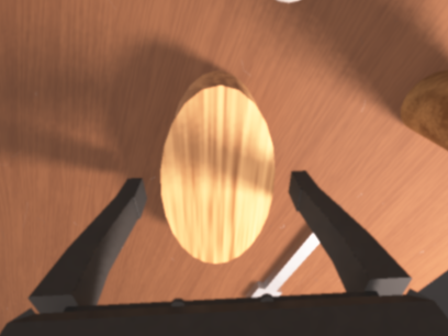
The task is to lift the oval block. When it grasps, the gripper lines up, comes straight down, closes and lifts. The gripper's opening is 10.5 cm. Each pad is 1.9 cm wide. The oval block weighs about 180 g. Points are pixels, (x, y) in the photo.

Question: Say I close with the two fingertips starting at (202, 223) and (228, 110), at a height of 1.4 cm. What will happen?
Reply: A finger hits the oval block on the way in.
